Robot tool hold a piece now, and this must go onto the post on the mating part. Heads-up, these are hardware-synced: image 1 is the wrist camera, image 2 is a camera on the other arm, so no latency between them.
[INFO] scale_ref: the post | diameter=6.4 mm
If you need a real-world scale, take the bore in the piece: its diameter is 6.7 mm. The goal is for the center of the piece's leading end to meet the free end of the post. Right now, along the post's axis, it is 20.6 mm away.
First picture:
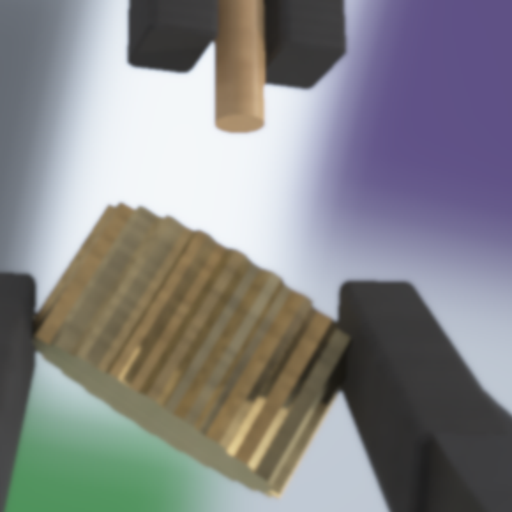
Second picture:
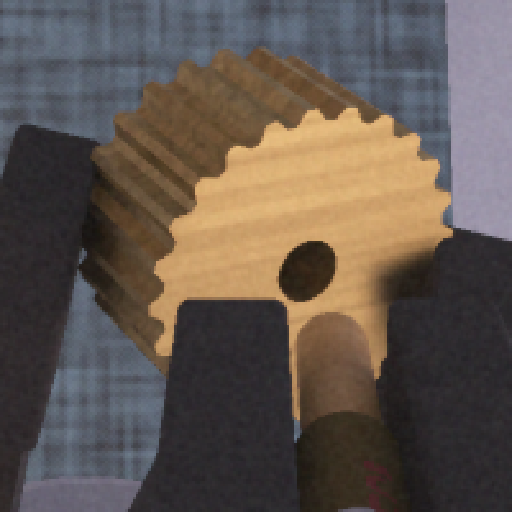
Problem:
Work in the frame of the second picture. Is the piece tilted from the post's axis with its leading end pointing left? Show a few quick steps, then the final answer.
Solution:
Leading end at (307, 271)
10 mm back along its center line: (258, 230)
If it were straight, that would be at (305, 242)
The difference has a component of 44.5 px left
At about 9.64 px/mm, that's 44.5 / 9.64 = 4.6 mm
Its rear end leans asin(4.6 / 10) = 27° that way, so its leading end points right
=> No
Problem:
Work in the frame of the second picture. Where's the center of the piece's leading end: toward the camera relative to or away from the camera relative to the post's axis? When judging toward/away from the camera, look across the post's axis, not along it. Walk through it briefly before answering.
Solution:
The second picture: leading end at (307, 271), post at (331, 347)
The first picture: leading end at (228, 285), post at (239, 124)
Let g be the gap along the axis, d the offset away from the second picture's camera, and s the offset to the right in the second picture
s ≈ -1.5 mm
In the second picture it looks 7.7 mm out along the axis: 0.34 g - 0.94 d - 0.01 s = 7.7
In the first picture it looks 19.0 mm out along the axis: 0.92 g - 0.35 d + 0.17 s = 19.0
Solving: g = 20.7 mm, d = -0.7 mm
=> Toward
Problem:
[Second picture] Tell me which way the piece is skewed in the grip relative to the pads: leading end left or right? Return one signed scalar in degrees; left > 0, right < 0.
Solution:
-31
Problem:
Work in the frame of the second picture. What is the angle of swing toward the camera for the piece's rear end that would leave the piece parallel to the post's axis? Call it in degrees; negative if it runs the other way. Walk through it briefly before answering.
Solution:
Leading end at (307, 271)
10 mm back along its center line: (258, 230)
If it were straight, that would be at (305, 242)
The difference has a component of 20.4 px toward the camera
At about 9.26 px/mm, that's 20.4 / 9.26 = 2.2 mm
Its rear end leans asin(2.2 / 10) = 13° that way, so its leading end points away from the camera
=> -13
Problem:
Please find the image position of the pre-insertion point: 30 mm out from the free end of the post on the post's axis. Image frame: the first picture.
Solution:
(242, 364)
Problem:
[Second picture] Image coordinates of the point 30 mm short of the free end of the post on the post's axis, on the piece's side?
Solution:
(319, 248)
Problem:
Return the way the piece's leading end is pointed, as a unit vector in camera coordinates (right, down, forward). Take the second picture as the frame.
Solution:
[0.48, 0.37, -0.80]
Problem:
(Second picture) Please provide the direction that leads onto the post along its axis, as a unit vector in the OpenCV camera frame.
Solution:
[0.00, 0.24, -0.97]
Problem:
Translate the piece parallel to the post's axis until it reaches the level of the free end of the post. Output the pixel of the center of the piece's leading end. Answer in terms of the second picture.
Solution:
(314, 342)
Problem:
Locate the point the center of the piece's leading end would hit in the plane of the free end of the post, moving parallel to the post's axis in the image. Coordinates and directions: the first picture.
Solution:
(226, 124)
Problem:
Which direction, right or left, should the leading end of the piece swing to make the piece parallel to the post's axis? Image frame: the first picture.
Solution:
Left
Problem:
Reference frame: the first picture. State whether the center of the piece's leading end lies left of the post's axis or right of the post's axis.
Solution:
Left
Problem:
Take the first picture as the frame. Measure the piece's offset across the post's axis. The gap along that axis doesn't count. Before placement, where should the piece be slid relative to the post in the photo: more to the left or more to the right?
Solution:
It should be slid more to the right.
